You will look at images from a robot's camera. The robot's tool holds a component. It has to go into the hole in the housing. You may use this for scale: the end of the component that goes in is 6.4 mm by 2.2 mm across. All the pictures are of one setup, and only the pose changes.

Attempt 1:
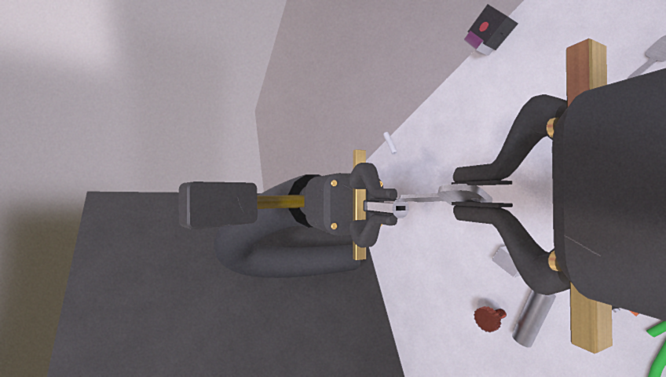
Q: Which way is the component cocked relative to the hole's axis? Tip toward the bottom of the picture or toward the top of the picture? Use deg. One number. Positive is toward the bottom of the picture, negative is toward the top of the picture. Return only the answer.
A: 3.1

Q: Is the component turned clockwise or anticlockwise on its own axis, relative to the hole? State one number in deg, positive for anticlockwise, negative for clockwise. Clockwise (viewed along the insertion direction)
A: -25.6

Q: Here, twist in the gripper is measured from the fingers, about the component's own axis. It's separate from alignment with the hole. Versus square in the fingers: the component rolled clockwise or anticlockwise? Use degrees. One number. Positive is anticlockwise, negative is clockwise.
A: -25.8
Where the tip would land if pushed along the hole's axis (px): [399, 199]

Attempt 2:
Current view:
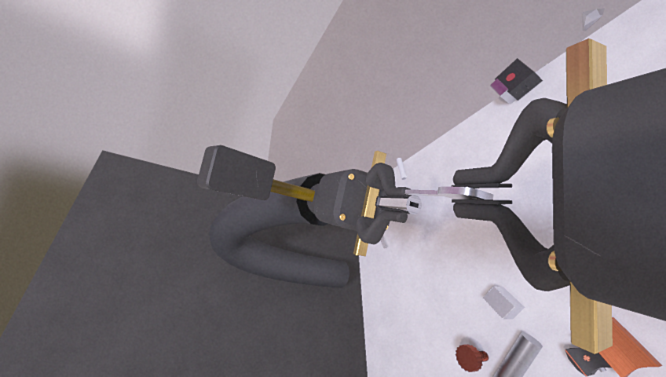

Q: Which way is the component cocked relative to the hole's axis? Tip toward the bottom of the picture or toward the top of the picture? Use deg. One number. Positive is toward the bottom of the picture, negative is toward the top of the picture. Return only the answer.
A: -1.6
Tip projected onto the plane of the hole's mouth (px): [402, 192]

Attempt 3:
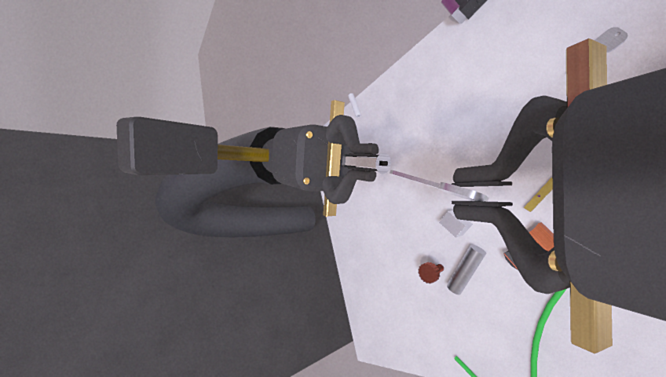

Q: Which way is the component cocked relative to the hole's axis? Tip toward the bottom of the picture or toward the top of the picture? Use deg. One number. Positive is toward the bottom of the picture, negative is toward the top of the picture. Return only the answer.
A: -9.5
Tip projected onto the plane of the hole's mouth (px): [382, 171]

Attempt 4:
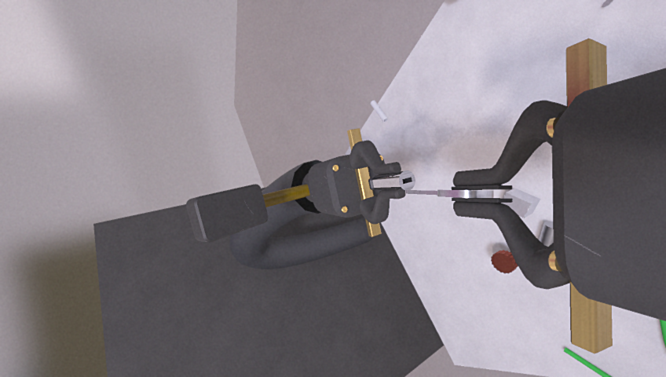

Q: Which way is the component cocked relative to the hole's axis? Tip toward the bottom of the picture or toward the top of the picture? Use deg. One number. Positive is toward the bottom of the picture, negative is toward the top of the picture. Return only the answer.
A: -1.5
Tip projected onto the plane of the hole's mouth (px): [407, 191]

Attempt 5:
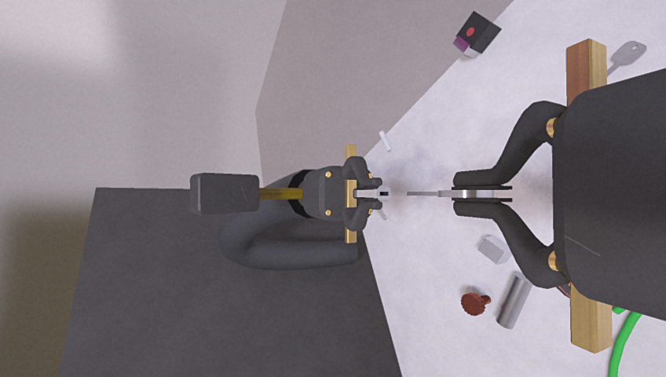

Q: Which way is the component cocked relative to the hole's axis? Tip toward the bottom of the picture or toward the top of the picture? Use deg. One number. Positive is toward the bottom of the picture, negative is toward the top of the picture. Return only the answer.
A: 0.0
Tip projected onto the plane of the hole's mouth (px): [384, 193]

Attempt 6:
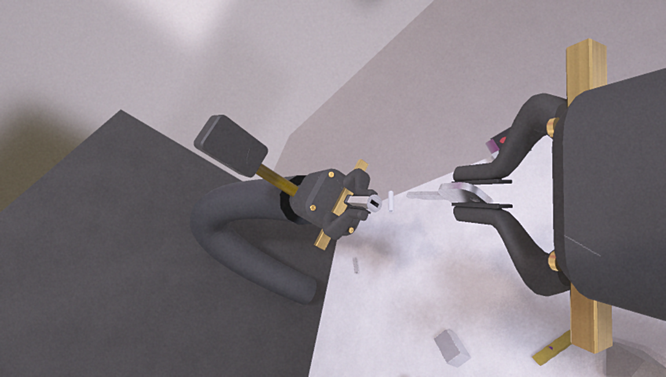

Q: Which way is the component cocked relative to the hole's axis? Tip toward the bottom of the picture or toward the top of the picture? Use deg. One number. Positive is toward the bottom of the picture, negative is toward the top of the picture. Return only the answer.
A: 0.0
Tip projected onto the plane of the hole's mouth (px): [382, 195]
